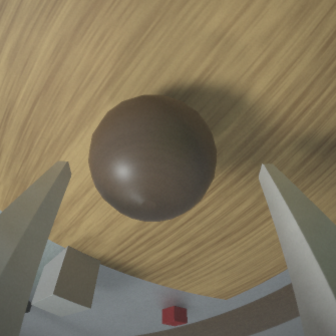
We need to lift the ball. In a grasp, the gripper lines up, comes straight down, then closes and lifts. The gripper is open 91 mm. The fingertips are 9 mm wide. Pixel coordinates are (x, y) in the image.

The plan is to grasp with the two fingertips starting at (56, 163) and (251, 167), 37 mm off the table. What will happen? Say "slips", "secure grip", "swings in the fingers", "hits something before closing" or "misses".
secure grip
